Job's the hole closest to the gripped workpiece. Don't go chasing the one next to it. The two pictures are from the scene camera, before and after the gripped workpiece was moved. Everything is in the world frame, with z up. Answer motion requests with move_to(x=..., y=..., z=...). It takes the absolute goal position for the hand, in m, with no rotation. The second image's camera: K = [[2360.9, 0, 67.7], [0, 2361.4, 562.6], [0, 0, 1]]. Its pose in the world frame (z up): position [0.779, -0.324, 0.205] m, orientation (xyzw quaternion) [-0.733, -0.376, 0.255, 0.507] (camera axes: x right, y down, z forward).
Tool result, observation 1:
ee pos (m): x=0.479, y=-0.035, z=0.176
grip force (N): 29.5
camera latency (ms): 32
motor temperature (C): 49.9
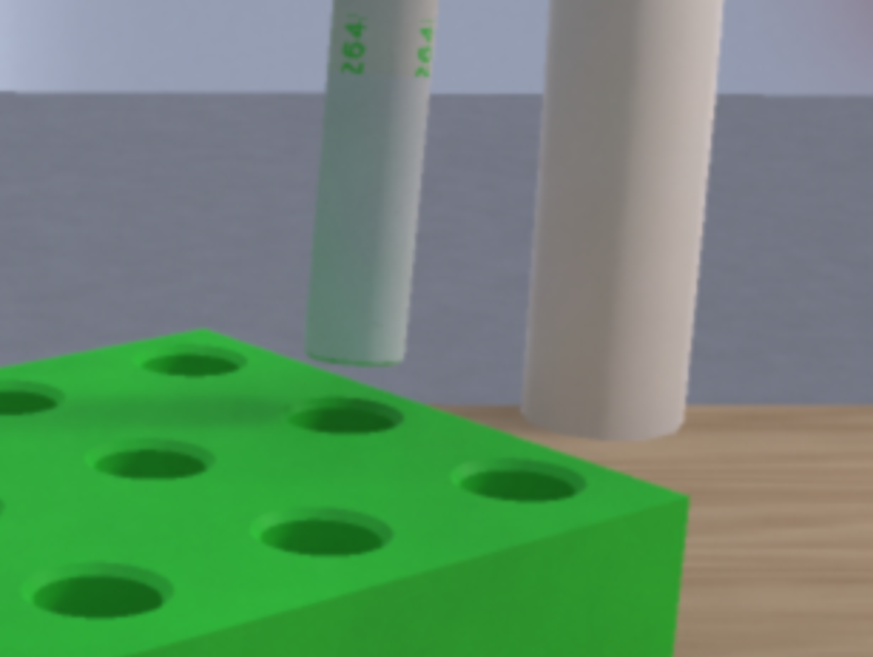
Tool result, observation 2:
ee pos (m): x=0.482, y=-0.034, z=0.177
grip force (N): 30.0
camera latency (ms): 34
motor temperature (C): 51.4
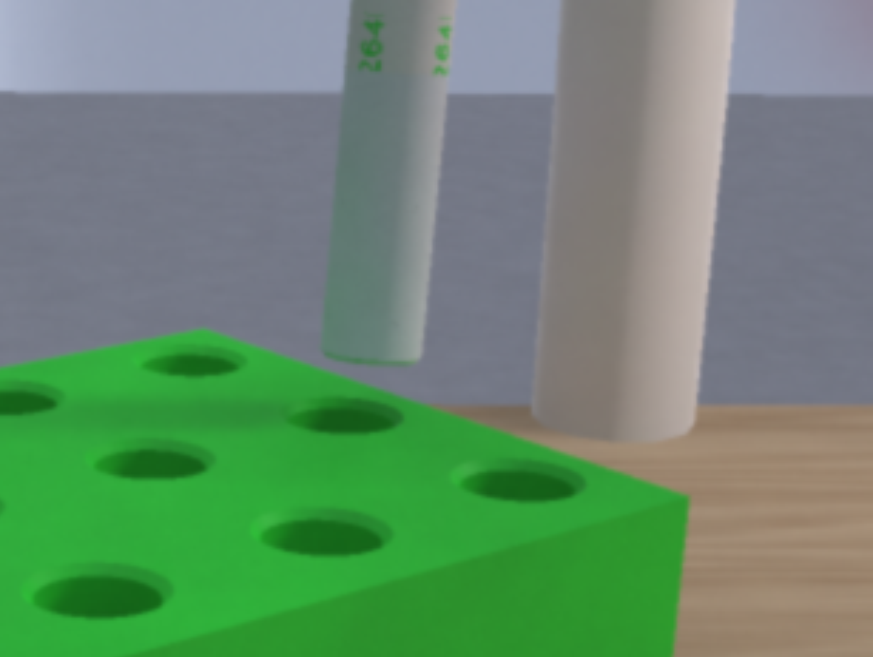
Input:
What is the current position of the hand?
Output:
x=0.482, y=-0.034, z=0.177

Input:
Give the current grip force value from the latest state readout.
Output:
30.0 N
